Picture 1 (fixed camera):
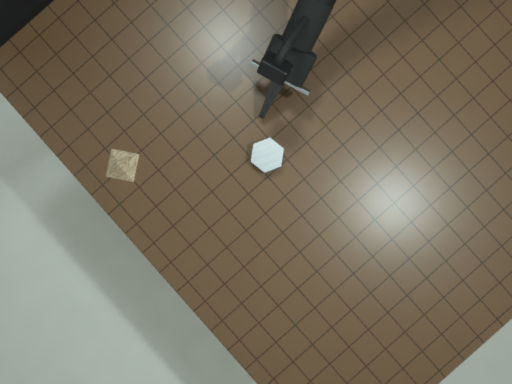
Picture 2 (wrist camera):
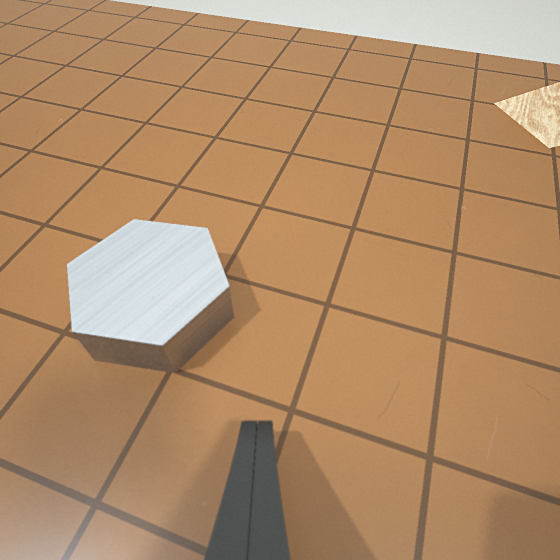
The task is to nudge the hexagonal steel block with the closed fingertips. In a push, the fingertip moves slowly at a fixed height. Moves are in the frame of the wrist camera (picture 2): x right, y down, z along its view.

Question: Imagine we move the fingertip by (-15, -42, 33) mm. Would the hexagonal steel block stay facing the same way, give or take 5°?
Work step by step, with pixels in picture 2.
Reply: The push goes from (257, 428) to (219, 280).
In picture 2, it goes mostly up.
The center of mass is at (153, 291). Projected to the push's height, it's at (151, 286).
The push's line passes right of the center of mass.
Pushing up, right of the center of mass, turns it counterclockwise.
Answer: No.

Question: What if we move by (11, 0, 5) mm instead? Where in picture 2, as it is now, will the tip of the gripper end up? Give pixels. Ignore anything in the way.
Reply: (294, 422)

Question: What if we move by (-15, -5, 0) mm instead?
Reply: (206, 411)

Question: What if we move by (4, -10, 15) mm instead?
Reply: (273, 381)

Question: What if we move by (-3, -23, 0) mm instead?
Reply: (245, 348)

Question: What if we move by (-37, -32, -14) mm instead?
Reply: (105, 319)
